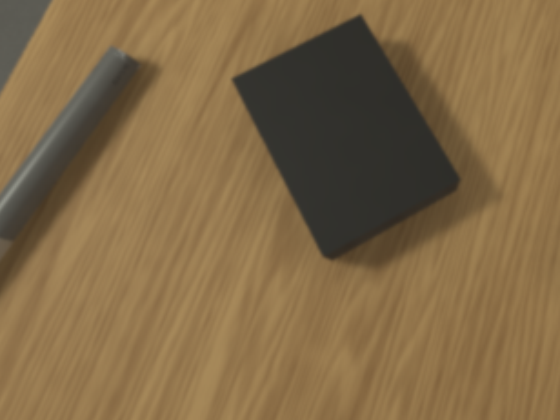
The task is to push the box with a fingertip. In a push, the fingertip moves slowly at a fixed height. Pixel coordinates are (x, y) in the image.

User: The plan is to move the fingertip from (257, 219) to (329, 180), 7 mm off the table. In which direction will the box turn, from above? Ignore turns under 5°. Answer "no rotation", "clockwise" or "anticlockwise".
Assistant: anticlockwise
